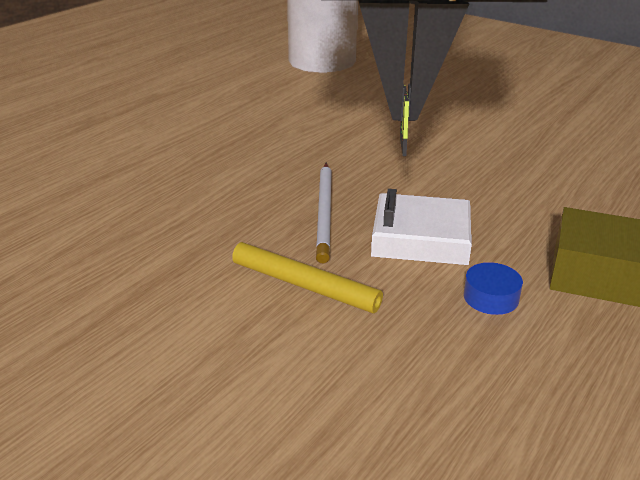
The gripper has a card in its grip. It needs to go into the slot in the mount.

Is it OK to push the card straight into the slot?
No. Roll the card 7 degrees clockwise, as seen from its tail end. Shift the card 5.2 mm left and 11.7 mm farther from the camera. Then guide it straight in.
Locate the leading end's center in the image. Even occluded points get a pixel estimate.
(403, 147)
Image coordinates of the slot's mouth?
(390, 199)
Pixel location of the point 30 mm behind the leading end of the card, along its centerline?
(405, 96)
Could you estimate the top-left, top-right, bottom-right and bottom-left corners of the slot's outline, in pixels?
(390, 189), (394, 189), (391, 209), (387, 209)
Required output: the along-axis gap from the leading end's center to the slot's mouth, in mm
41.3 mm
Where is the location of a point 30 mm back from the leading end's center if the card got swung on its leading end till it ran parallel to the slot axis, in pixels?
(406, 97)
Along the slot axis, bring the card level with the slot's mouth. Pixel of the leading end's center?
(398, 209)
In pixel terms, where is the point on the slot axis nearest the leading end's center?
(394, 137)
